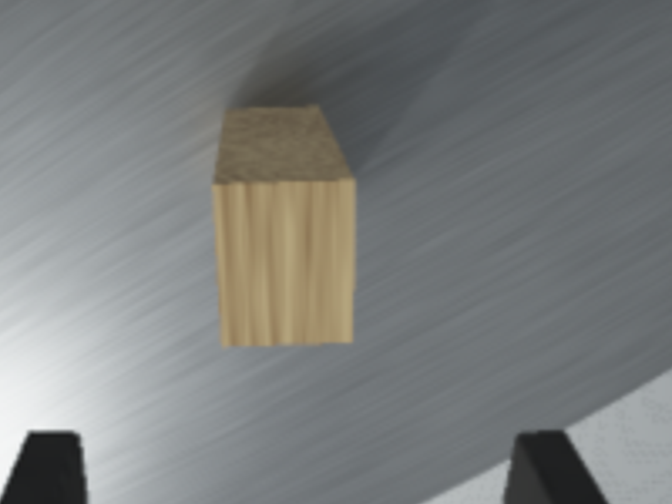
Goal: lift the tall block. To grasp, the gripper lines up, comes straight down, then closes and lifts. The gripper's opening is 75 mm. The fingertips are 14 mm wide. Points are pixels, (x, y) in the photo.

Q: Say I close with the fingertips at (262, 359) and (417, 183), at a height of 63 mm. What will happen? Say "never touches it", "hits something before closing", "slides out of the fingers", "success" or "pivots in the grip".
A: slides out of the fingers
